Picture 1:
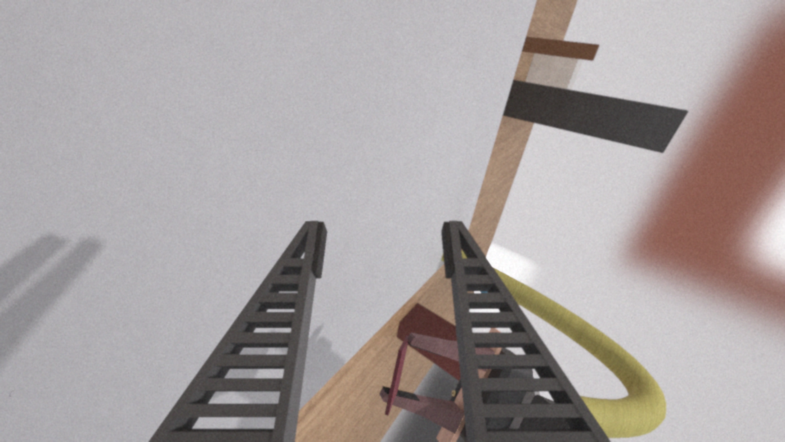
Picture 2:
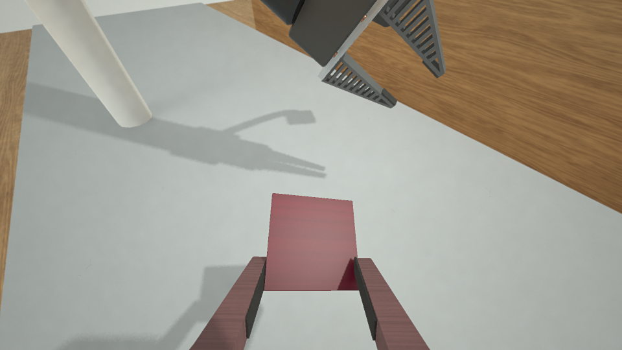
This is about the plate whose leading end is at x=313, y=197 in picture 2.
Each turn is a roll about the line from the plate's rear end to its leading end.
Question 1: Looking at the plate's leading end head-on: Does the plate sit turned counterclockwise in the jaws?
yes
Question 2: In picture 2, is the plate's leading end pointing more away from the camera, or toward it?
away
